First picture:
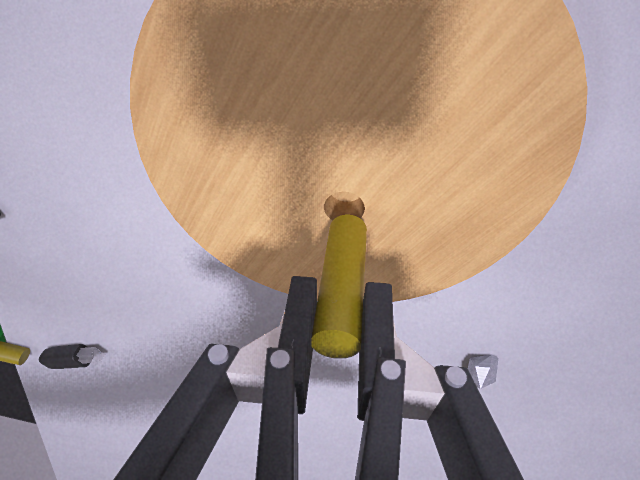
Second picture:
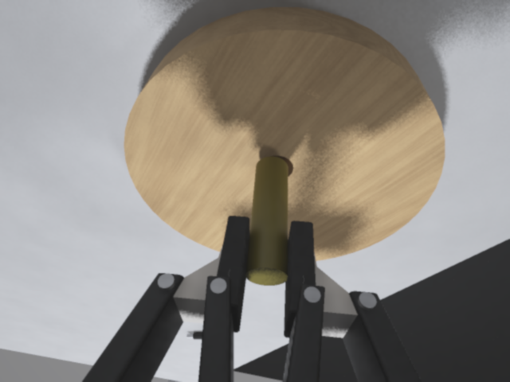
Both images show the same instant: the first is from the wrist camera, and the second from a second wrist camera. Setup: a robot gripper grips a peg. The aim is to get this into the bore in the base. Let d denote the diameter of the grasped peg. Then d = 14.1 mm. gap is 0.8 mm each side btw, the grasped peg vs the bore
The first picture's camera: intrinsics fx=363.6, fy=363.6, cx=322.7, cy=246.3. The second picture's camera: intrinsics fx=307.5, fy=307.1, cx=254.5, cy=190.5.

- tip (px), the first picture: (348, 229)
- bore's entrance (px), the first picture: (344, 208)
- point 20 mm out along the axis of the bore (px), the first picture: (340, 244)
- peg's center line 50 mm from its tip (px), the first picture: (335, 342)
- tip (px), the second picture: (271, 168)
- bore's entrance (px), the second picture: (276, 168)
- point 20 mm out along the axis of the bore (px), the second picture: (274, 200)
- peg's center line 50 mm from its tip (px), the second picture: (266, 275)
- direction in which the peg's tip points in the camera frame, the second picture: [0.07, -0.77, 0.64]
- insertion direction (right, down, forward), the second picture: [0.09, -0.74, 0.67]
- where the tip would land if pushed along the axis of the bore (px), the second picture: (272, 159)
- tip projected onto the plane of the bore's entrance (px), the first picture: (348, 219)
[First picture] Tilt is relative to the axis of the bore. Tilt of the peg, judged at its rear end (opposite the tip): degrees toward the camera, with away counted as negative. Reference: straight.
2.5°
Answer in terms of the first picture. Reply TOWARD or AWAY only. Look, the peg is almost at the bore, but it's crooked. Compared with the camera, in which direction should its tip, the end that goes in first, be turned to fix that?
TOWARD
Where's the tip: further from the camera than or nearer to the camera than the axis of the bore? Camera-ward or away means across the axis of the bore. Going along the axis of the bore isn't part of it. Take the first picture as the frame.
further
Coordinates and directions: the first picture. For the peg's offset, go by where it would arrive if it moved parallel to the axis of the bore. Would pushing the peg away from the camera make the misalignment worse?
Yes
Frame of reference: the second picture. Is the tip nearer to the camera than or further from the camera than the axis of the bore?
nearer
